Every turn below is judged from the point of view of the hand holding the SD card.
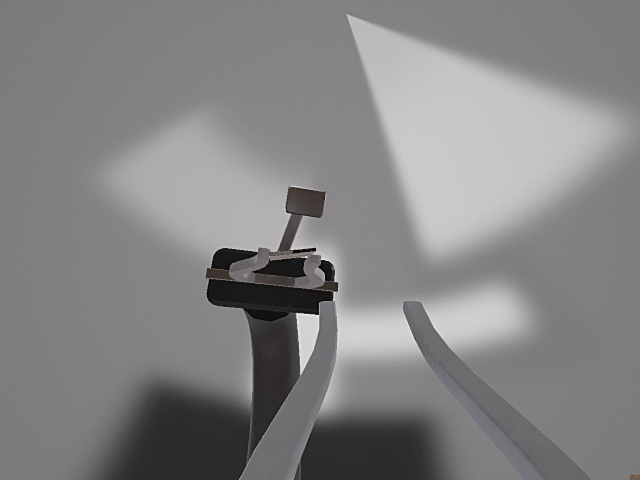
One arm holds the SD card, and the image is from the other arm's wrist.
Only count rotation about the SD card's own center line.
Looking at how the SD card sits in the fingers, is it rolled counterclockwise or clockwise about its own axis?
clockwise
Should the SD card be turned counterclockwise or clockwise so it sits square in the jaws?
counterclockwise
